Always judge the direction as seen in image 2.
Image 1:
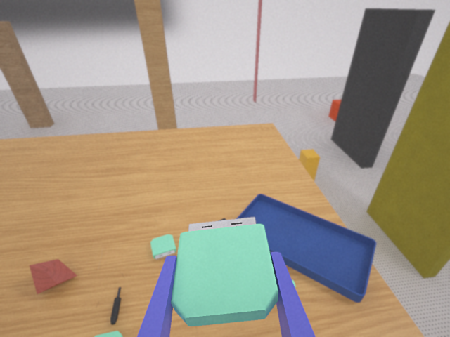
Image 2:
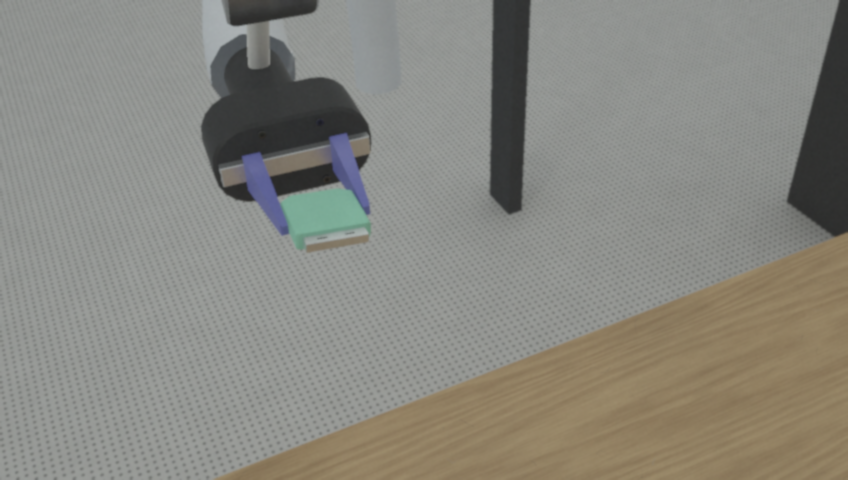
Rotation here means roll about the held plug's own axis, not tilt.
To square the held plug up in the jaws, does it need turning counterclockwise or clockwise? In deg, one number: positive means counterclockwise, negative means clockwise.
6

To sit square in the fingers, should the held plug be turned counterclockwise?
yes

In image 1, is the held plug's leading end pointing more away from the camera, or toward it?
away
